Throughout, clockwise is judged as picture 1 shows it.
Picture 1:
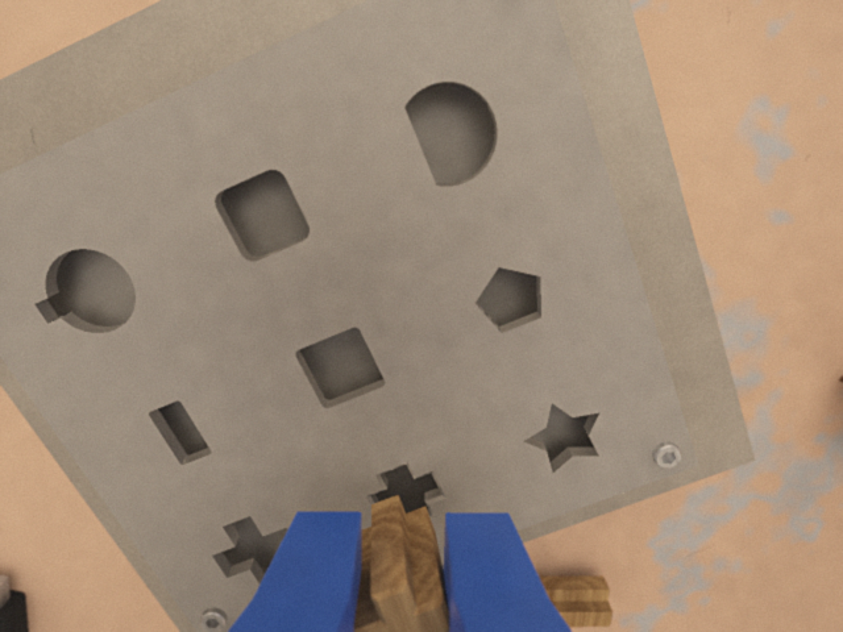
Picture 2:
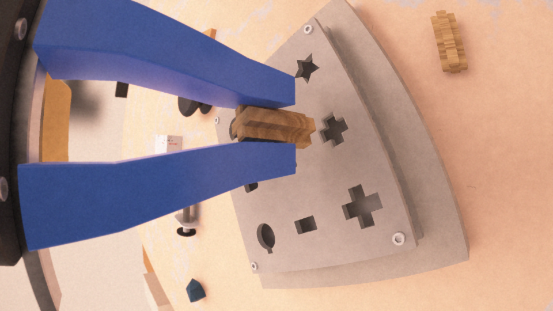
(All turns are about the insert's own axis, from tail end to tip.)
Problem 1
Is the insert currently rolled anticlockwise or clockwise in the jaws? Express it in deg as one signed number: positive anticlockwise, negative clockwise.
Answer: 20.4
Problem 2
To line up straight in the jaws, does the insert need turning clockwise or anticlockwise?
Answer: Clockwise
